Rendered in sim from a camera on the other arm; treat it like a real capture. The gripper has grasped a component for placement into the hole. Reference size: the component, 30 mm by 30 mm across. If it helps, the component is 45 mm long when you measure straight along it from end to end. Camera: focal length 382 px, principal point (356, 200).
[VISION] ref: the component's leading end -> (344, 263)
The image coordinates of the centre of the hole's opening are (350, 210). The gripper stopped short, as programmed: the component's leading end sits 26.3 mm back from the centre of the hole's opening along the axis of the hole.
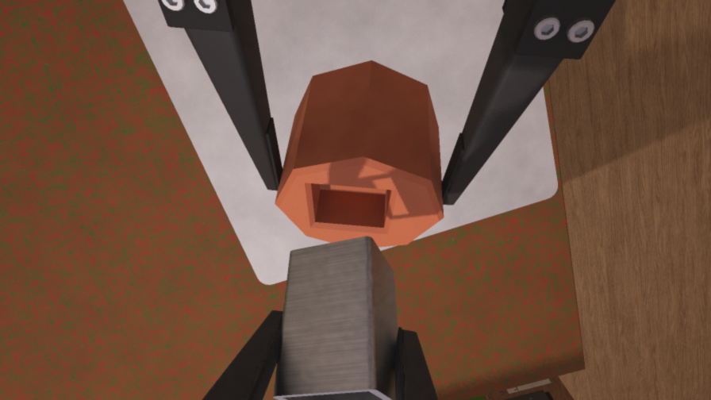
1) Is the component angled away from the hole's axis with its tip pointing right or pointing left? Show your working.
Tip at (344, 263)
30 mm back along its center line: (342, 348)
If it were straight, that would be at (335, 350)
The difference has a component of 6.7 px right
At about 3.16 px/mm, that's 6.7 / 3.16 = 2.1 mm
Its tail end leans asin(2.1 / 30) = 4° that way, so its tip points left
So: left

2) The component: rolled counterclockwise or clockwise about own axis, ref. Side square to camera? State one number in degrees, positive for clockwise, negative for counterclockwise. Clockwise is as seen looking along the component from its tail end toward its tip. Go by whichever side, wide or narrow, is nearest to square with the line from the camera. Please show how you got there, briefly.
Across its tip, its midline runs from (306, 269) to (384, 256)
Square to the camera, that would run from (302, 262) to (385, 263)
So it's rolled about 22° counterclockwise
So: -22

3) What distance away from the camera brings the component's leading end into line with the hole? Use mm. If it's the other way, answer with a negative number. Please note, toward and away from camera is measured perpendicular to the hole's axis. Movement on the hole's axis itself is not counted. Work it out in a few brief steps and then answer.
Tip at (344, 263), hole at (350, 210)
Gap along the axis ≈ 26.3 mm
Pushed straight in, it lands at (350, 202)
Its miss has a component of 8.8 px toward the camera
Scale that way ≈ 1.3 px/mm
Offset = 8.8 / 1.3 = 6.8 mm
So: 6.8

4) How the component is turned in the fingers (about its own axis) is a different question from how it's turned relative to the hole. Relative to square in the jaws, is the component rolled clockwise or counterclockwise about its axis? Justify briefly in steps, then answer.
Across its tip, its midline runs from (306, 269) to (384, 256)
Square in the fingers, that would run from (302, 262) to (385, 264)
So it's rolled about 23° counterclockwise
So: counterclockwise

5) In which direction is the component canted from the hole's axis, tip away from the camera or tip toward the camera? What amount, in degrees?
away, 4 degrees

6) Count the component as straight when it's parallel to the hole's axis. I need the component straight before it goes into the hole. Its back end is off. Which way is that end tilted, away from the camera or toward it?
Toward the camera.

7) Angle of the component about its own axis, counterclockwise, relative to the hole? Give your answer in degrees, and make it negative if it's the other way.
22

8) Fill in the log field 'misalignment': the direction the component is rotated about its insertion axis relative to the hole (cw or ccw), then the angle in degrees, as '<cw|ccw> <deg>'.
ccw 22

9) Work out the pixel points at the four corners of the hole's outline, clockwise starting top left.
(310, 186), (391, 193), (383, 231), (314, 225)

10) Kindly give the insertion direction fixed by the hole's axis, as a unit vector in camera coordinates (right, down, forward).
[0.08, -0.84, 0.54]

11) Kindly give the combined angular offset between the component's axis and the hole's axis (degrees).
6 degrees
